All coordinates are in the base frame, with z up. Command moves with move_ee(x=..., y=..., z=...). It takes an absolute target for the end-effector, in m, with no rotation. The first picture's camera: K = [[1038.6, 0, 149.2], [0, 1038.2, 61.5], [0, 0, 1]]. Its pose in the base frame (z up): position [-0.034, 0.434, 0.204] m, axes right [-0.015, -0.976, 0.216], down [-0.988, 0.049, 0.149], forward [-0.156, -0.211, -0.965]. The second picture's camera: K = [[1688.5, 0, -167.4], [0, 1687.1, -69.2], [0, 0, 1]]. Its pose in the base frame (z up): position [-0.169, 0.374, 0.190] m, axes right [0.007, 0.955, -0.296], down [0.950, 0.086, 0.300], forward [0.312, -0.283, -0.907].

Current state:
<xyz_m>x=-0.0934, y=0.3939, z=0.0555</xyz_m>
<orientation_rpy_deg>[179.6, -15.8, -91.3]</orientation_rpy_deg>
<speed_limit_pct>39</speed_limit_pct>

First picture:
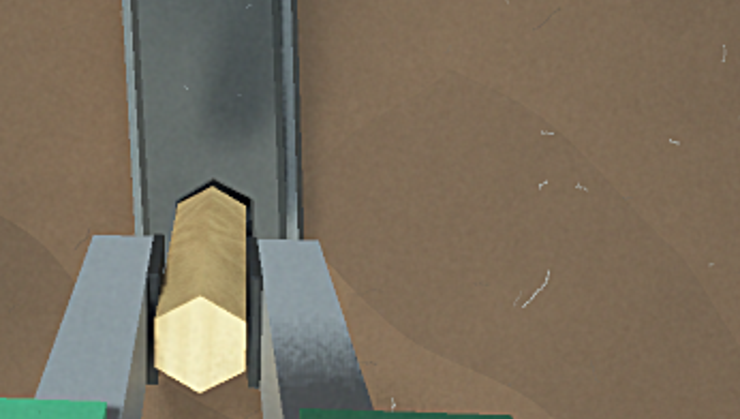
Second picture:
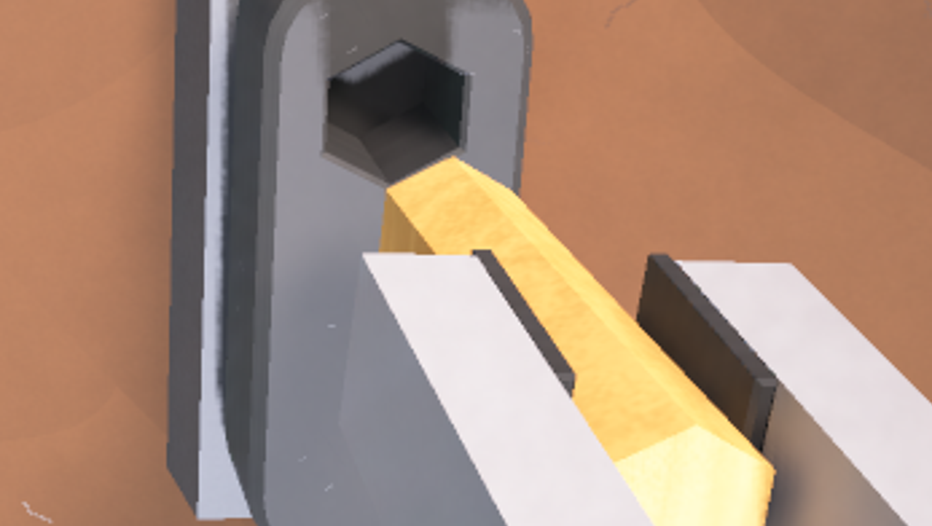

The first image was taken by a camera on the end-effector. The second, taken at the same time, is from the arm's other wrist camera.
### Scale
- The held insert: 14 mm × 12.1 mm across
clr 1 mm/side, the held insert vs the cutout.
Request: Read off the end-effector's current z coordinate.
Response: 0.0555
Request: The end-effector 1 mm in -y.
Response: move_ee(x=-0.0934, y=0.3929, z=0.0555)
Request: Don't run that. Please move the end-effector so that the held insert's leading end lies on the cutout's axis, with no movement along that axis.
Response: move_ee(x=-0.0979, y=0.3935, z=0.0556)
